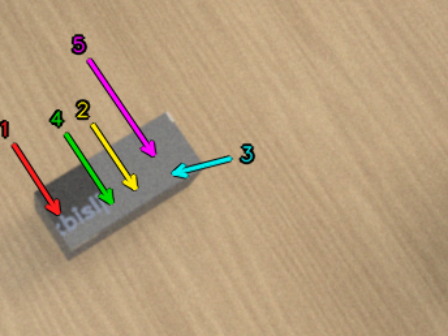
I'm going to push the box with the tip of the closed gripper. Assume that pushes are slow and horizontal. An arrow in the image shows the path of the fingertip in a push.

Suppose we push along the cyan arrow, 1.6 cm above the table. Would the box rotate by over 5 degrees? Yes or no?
No

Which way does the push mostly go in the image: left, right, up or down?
left
